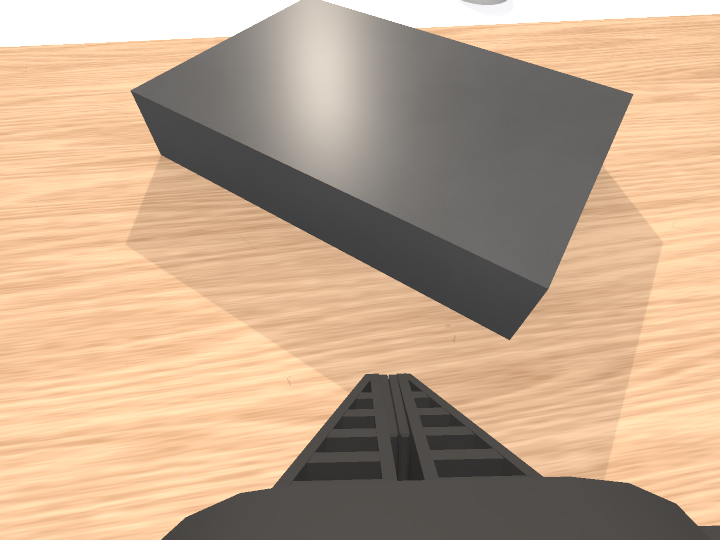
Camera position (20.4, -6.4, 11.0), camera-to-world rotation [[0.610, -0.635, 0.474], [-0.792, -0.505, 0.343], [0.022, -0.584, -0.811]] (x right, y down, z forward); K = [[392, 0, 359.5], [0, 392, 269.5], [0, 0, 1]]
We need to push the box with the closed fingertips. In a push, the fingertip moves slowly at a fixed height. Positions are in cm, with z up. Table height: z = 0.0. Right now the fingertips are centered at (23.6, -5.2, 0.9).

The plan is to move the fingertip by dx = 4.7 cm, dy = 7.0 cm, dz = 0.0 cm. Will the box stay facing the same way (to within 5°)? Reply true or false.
false
